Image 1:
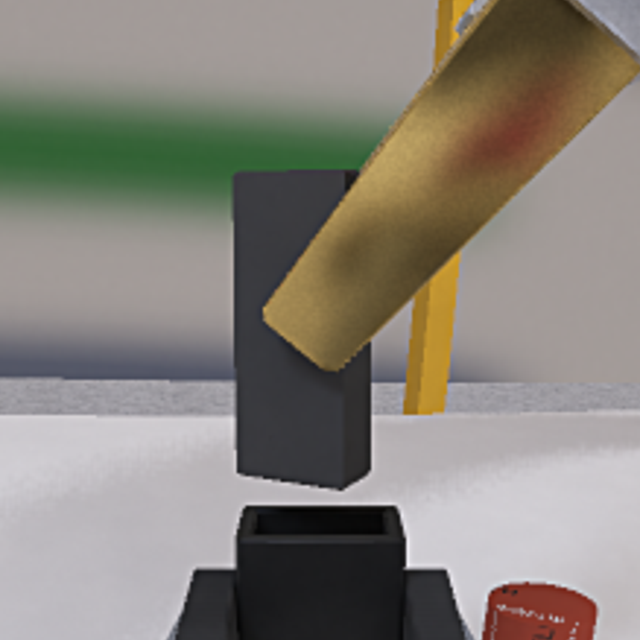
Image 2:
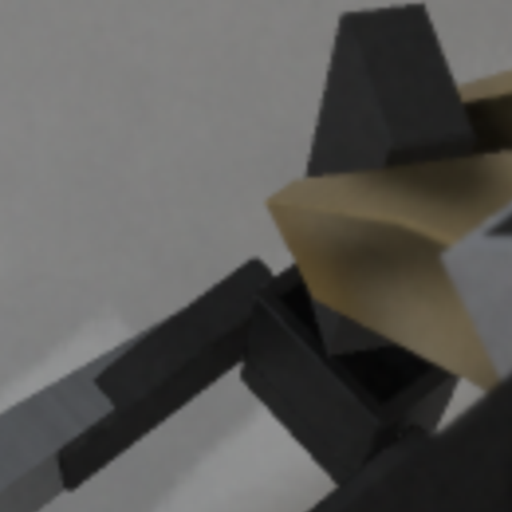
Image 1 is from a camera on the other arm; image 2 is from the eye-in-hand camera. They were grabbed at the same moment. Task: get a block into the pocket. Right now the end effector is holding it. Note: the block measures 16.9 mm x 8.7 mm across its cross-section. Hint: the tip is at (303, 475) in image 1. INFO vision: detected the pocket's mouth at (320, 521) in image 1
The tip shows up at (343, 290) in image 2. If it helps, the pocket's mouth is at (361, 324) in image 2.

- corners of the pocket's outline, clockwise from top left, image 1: (258, 509), (382, 509), (387, 533), (253, 533)
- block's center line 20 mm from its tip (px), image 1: (302, 336)
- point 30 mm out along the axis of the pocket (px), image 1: (320, 317)
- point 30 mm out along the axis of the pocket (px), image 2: (405, 191)
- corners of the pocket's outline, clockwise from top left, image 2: (280, 294), (342, 250), (445, 353), (383, 402)
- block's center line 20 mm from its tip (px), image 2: (370, 199)
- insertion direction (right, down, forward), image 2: [-0.06, 0.55, 0.83]
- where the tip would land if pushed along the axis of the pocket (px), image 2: (334, 321)
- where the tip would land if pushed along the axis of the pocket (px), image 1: (303, 527)

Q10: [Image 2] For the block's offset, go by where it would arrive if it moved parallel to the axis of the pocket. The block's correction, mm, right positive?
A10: 3.3 mm

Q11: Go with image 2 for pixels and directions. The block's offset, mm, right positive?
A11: -3.3 mm

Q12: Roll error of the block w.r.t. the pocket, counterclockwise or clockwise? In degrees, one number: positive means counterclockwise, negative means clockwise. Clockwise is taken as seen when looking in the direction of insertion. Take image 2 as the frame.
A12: -27.4

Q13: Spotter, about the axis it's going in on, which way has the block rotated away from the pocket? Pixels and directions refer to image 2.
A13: Clockwise

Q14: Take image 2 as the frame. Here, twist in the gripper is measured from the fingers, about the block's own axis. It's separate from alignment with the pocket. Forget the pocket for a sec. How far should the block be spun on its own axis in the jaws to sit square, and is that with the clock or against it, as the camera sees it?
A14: 27.4 degrees against the clock

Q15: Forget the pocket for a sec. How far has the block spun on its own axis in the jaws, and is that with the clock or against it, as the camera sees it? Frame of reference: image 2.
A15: 27.4 degrees with the clock

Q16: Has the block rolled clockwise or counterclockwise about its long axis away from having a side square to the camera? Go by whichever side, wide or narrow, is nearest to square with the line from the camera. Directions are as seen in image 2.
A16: counterclockwise

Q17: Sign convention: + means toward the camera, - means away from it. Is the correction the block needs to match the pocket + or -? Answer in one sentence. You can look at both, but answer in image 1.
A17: The correction is -.

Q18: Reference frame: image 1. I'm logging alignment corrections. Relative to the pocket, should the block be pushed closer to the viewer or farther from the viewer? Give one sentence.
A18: It should be pushed farther from the viewer.

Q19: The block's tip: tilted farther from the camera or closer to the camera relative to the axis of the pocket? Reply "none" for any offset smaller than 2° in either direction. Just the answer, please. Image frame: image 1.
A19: none

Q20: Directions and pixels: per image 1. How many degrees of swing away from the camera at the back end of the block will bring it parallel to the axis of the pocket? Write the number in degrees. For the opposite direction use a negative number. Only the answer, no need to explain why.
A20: 0.0
